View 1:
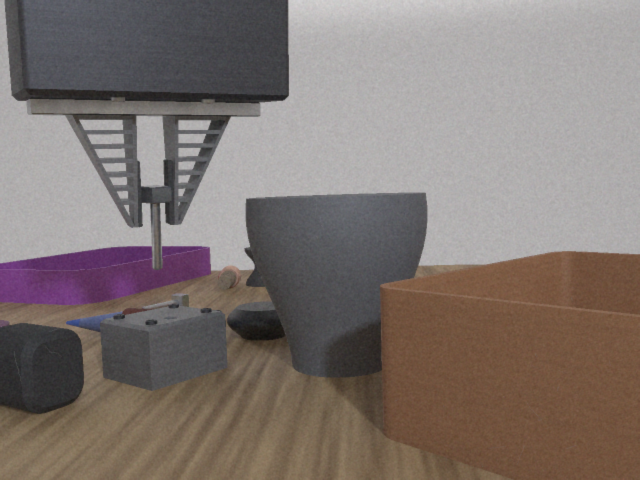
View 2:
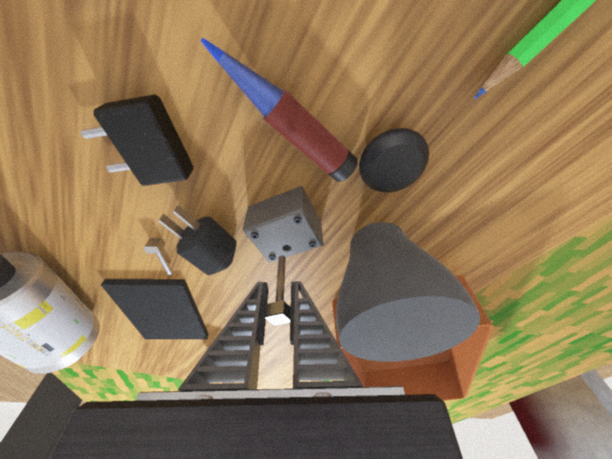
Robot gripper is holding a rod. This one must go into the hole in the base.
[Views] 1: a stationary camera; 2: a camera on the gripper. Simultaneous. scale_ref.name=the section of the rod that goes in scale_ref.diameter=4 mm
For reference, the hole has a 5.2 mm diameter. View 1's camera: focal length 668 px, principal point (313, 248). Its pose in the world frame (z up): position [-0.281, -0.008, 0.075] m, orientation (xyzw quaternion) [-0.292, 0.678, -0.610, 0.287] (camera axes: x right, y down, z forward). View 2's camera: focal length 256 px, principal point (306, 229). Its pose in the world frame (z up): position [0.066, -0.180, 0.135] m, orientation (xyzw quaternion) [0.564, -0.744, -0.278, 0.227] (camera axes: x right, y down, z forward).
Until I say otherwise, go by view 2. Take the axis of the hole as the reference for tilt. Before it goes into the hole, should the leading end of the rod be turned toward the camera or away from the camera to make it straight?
away
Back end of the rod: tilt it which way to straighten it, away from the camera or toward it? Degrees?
Toward the camera, 5°
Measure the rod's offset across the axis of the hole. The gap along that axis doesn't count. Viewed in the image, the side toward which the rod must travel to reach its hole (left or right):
Right
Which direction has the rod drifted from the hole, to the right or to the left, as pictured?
It has drifted to the left.
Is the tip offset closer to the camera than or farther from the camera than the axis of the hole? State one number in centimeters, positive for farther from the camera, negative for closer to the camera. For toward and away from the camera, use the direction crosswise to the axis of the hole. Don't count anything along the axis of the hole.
-1.28
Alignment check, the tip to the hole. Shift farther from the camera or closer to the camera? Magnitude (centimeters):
farther, 1.28 cm
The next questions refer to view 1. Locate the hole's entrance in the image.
(170, 317)
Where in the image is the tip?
(157, 269)
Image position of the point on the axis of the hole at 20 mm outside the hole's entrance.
(168, 268)
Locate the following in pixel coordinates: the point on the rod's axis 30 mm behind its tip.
(154, 197)
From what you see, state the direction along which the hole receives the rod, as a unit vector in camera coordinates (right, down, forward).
[0.03, 1.00, 0.09]
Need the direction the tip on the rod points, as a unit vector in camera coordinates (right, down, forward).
[0.00, 0.98, 0.18]
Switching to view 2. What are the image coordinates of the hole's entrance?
(286, 248)
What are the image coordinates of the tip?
(282, 256)
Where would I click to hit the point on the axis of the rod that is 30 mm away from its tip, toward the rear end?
(279, 309)
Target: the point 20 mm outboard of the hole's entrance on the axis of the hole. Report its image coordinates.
(285, 274)
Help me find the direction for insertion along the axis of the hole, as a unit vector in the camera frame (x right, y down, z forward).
[-0.02, -0.67, 0.74]
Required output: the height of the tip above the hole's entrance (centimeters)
1.86 cm
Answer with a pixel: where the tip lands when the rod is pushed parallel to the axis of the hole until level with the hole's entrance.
(283, 233)
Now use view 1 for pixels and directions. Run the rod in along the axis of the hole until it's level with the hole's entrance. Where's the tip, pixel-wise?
(160, 313)
